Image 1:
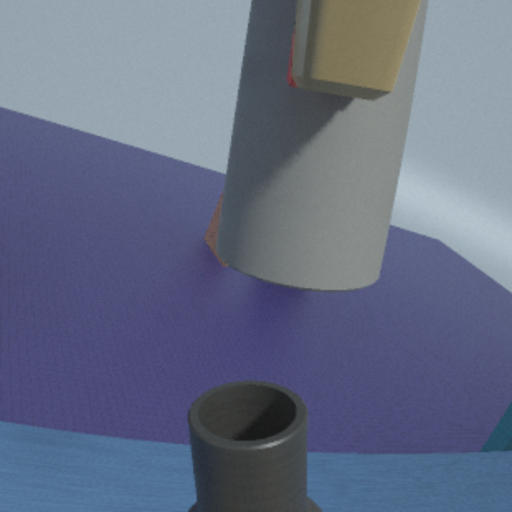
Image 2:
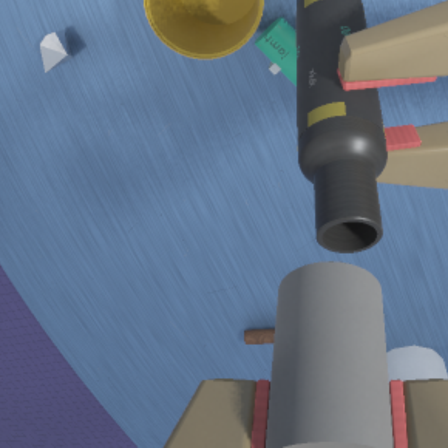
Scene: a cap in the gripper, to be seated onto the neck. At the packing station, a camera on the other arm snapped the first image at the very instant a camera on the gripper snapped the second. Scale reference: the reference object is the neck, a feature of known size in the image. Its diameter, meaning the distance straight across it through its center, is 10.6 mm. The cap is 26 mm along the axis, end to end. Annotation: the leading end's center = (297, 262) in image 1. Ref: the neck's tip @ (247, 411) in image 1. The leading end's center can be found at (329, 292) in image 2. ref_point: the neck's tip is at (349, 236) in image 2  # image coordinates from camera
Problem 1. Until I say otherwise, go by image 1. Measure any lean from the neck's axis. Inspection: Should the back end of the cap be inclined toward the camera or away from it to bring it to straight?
The back end should be inclined 4° toward the camera.

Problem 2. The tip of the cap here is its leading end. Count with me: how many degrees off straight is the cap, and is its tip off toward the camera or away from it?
4 degrees, toward the camera.

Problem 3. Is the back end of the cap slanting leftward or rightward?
It slants rightward.

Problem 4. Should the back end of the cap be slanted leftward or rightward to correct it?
It should be slanted leftward.

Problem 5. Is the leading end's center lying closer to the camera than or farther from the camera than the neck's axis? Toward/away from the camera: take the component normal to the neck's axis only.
farther

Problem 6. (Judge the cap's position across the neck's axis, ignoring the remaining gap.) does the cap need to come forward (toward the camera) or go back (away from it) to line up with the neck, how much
forward, 4.1 mm
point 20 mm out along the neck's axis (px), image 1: (236, 188)
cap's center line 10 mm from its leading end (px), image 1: (317, 146)
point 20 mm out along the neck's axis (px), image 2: (359, 354)
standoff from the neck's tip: 12.3 mm
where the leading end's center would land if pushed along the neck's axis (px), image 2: (325, 220)
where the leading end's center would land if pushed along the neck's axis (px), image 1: (298, 384)

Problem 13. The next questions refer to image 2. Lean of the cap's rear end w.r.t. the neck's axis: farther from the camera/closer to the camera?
closer

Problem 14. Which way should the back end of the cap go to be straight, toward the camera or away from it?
Away from the camera, by 11°.

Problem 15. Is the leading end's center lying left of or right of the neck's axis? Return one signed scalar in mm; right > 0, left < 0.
-3.5

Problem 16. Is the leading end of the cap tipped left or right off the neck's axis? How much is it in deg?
right, 2 deg

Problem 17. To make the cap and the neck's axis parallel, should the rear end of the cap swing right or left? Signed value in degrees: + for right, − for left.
+2
